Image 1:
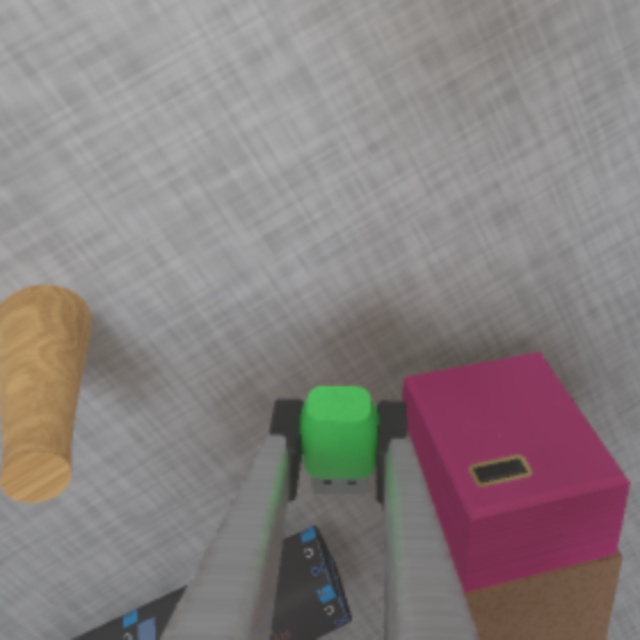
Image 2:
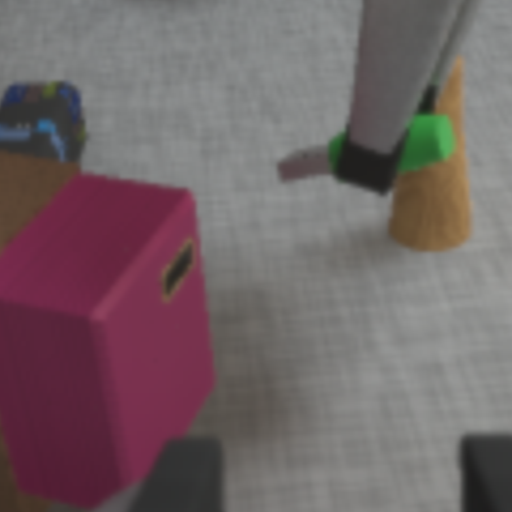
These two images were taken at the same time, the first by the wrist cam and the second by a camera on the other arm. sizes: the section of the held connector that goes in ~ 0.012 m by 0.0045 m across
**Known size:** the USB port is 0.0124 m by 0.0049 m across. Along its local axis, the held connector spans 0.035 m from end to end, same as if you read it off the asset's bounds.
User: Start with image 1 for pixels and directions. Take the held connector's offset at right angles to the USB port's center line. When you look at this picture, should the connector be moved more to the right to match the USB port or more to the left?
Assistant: right
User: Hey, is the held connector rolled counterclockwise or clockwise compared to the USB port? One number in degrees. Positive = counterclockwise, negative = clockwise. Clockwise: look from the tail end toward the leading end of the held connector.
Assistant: -17
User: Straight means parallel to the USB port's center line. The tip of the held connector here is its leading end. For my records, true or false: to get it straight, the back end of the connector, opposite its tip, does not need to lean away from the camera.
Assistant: False
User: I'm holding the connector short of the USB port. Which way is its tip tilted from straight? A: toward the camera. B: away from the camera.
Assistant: B
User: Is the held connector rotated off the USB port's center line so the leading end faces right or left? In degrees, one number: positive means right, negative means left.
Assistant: -1
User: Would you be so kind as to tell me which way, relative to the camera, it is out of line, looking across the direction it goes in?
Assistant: Toward the camera
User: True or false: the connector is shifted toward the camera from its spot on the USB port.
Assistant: True
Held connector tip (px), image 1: (340, 484)
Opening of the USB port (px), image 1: (500, 470)
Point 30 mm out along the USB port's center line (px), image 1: (511, 371)
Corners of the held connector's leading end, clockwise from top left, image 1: (314, 474), (367, 475), (367, 494), (312, 493)
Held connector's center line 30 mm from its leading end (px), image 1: (339, 415)
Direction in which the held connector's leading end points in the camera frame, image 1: [-0.03, 0.73, 0.69]
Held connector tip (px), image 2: (287, 166)
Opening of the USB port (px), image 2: (178, 269)
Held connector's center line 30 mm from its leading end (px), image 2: (423, 141)
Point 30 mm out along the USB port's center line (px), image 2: (329, 296)
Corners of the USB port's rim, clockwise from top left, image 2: (190, 240), (192, 261), (165, 298), (162, 277)
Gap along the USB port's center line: 8 mm
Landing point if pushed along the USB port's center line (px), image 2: (254, 161)
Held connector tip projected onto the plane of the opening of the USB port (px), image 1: (340, 509)
